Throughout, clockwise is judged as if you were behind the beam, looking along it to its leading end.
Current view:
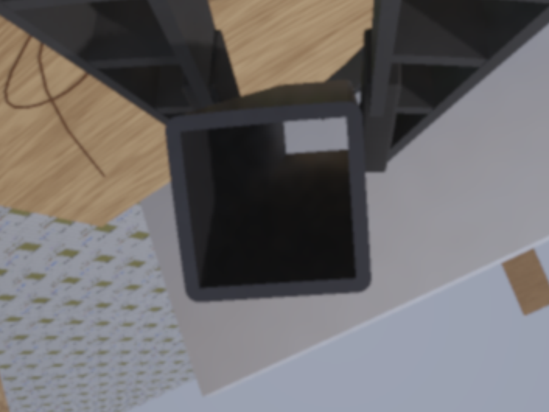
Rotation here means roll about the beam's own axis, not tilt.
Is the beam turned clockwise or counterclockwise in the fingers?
counterclockwise
